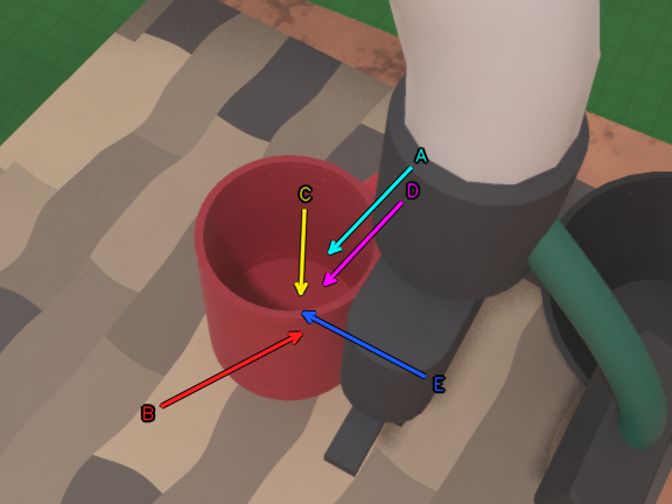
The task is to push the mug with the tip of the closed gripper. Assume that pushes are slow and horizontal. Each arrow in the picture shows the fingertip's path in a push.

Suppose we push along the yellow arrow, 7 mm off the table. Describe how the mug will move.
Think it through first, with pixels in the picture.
The push goes from (304, 210) to (300, 293).
In the picture, it goes mostly down.
The center of mass is at (300, 282). Projected to the push's height, it's at (299, 311).
The push's line passes through the center of mass.
Pushing down, through the center of mass, slides it with almost no turn.
Answer: It slides along with almost no turn.
